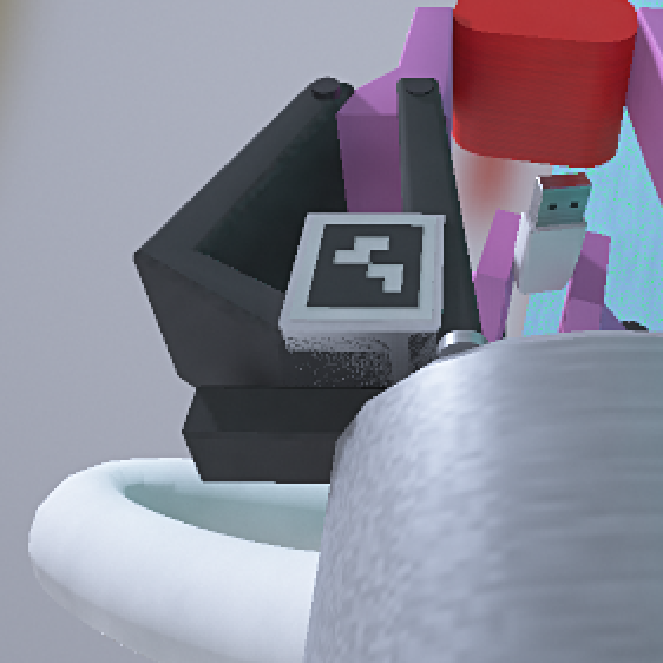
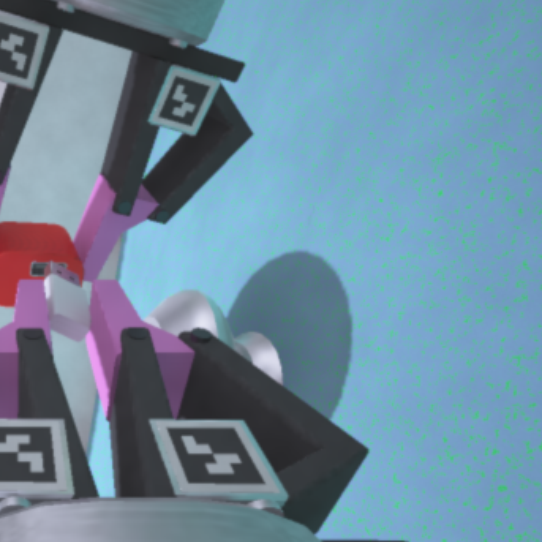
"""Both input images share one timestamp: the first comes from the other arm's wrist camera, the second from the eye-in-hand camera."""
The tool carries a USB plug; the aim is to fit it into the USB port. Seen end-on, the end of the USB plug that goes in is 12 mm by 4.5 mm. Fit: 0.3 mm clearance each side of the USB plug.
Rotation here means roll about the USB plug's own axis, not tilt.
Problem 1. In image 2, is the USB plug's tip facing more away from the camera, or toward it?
away
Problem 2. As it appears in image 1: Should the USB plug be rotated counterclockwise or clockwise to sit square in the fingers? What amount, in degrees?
clockwise, 28.6 degrees
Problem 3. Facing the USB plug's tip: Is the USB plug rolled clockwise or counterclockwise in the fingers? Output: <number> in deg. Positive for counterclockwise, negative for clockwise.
28.6
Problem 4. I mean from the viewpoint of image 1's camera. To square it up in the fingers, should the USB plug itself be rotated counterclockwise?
no
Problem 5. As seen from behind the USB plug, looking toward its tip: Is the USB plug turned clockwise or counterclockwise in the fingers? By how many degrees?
clockwise, 28.6 degrees
